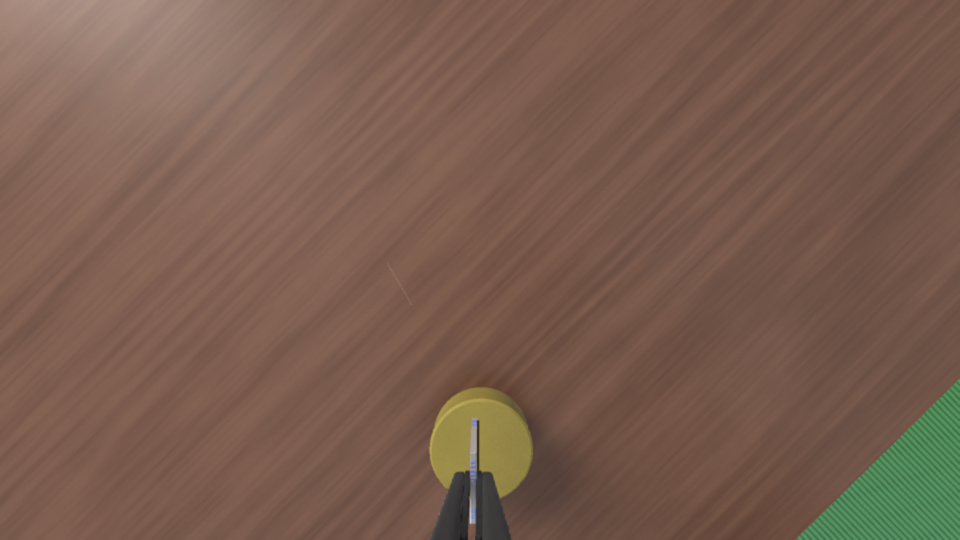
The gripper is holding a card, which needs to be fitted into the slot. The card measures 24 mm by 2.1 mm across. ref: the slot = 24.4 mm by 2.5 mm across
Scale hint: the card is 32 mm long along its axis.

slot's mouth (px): (476, 446)
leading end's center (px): (474, 446)
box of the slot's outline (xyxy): [474, 420, 479, 471]
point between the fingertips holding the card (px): (473, 476)
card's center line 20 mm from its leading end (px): (473, 470)
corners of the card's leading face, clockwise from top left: (471, 417), (476, 417), (476, 475), (471, 475)
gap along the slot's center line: 23.8 mm
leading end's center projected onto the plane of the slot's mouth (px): (475, 424)
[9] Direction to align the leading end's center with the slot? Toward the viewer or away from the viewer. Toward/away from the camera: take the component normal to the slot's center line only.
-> away
